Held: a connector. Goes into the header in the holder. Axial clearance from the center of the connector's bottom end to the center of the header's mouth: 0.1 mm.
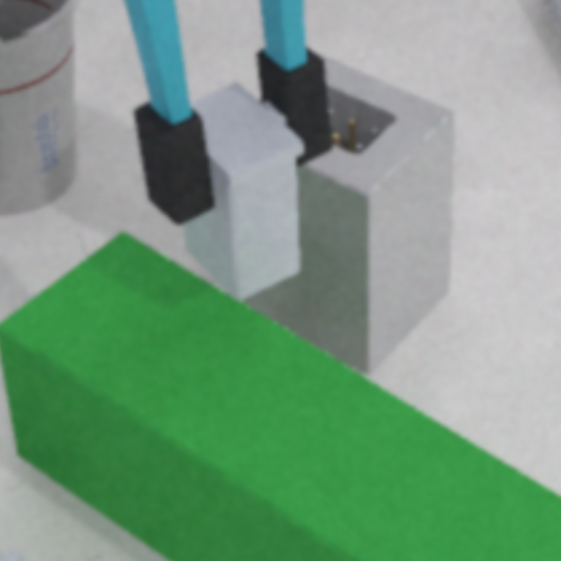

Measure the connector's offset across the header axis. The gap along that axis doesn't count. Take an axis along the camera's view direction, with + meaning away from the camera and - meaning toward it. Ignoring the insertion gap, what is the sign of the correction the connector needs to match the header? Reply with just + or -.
+
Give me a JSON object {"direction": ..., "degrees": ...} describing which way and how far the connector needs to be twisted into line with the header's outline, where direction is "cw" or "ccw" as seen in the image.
{"direction": "ccw", "degrees": 20}
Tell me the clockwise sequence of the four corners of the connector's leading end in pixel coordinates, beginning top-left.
[182, 246], [246, 215], [302, 271], [237, 303]
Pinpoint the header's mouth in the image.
[340, 119]
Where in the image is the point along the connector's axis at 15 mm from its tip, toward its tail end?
[237, 179]
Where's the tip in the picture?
[242, 258]
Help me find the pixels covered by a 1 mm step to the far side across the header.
4.3
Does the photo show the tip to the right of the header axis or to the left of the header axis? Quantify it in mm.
15 mm left
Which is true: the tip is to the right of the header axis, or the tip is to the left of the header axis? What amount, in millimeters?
15 mm left
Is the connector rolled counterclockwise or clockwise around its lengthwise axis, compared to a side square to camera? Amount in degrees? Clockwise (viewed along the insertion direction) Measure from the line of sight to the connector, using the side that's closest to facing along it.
31° counterclockwise
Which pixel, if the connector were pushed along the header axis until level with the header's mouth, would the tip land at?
[242, 259]
